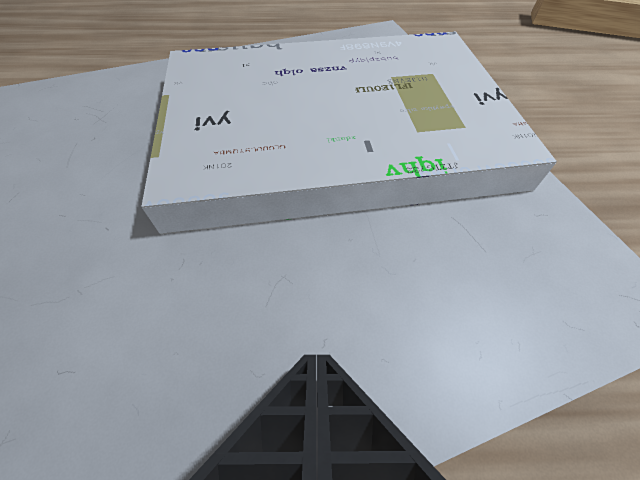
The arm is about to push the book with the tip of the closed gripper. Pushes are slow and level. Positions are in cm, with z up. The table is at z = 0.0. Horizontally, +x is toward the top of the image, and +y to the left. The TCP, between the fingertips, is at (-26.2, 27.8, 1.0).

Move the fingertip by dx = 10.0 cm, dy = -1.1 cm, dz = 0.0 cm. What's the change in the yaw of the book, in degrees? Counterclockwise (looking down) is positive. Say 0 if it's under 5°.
0

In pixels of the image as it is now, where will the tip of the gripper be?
(339, 162)
